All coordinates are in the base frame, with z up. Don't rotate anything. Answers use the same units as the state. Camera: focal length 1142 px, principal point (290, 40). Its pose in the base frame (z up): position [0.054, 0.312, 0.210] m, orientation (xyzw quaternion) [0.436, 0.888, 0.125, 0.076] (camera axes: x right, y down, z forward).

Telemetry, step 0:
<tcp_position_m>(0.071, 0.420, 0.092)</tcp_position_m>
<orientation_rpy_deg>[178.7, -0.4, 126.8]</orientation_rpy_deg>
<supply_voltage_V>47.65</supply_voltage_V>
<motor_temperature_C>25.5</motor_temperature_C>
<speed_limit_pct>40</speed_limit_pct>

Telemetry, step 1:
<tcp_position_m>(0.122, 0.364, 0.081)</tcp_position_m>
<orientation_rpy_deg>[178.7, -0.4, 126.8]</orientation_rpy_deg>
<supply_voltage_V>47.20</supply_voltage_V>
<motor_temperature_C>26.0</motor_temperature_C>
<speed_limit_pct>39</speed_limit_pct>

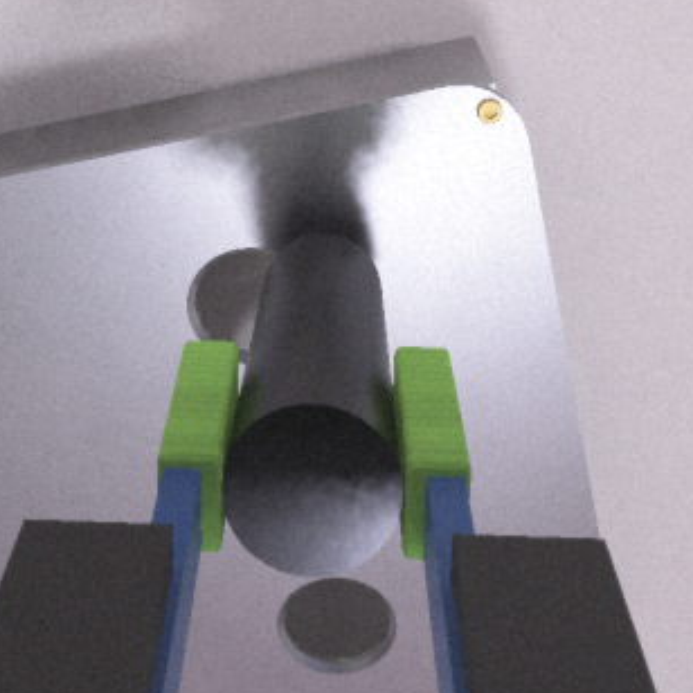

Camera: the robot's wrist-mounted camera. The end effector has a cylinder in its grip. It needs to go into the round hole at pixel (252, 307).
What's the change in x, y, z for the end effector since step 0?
(0.051, -0.056, -0.011)

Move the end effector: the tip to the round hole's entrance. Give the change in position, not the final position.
(0.014, -0.005, -0.008)

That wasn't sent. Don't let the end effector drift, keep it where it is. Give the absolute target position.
(0.122, 0.364, 0.081)
